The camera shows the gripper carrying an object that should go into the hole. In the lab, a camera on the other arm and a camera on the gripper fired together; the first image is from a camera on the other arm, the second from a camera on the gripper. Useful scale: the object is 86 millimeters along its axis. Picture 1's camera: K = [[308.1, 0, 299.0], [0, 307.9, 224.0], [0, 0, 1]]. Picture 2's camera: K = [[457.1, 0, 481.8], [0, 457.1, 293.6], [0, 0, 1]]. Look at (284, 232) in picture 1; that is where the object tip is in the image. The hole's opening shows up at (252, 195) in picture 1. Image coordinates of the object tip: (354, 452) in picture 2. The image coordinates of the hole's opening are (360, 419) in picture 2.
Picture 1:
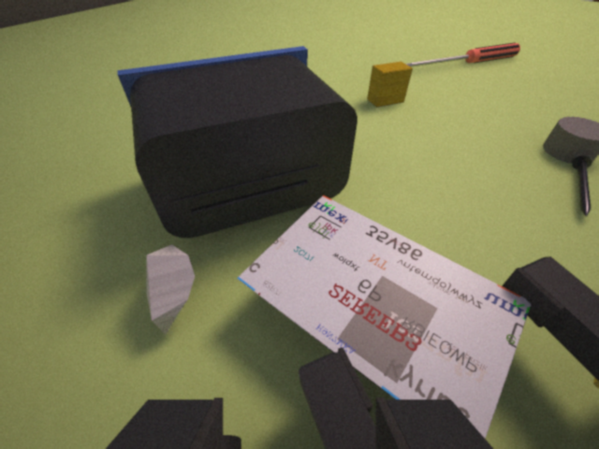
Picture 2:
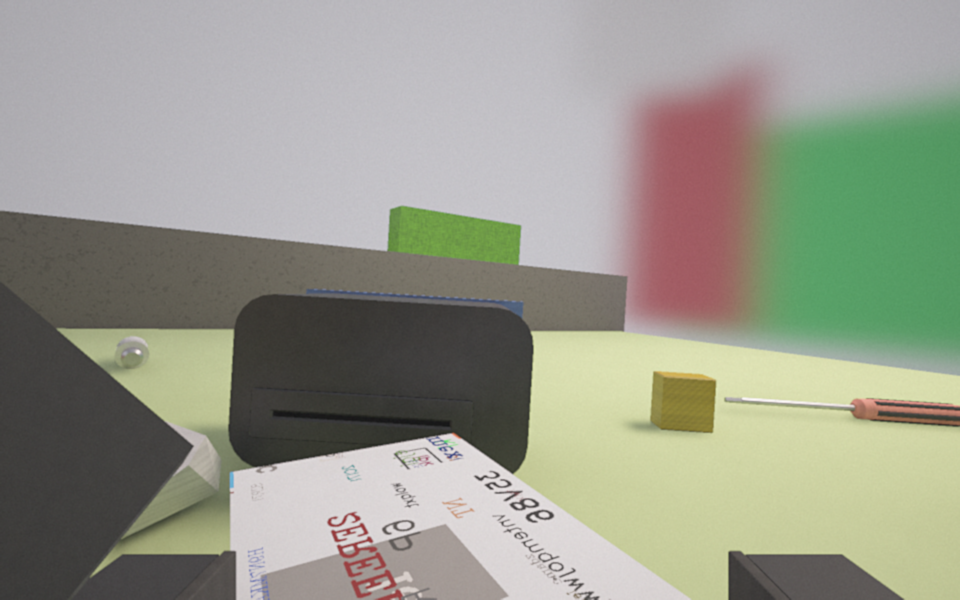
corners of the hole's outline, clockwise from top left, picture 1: (193, 209), (305, 180), (305, 183), (194, 212)
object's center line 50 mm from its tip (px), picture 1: (395, 301)
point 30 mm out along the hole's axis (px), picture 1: (273, 241)
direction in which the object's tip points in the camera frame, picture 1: [-0.78, -0.46, 0.43]
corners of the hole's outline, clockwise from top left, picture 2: (274, 411), (447, 422), (447, 427), (273, 417)
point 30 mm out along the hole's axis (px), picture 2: (327, 454)
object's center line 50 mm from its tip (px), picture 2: (433, 562)
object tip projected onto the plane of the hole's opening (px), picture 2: (379, 421)
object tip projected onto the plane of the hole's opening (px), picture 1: (264, 192)
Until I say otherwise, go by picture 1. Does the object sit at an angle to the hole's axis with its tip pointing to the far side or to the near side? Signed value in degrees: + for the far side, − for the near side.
-8
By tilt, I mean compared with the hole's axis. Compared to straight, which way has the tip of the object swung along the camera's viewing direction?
Toward the camera
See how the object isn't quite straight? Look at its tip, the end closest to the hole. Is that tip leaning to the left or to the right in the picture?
Left
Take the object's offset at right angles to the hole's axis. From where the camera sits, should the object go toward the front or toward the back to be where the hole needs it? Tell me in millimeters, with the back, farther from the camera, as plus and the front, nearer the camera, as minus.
-2 mm
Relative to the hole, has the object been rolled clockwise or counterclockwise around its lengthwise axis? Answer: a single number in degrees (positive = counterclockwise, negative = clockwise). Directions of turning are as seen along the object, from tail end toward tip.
3
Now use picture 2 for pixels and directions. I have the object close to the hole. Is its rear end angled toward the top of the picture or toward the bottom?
Bottom
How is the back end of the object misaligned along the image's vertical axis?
Tilted down
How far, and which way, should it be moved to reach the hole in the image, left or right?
6 mm left
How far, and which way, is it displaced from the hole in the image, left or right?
6 mm right
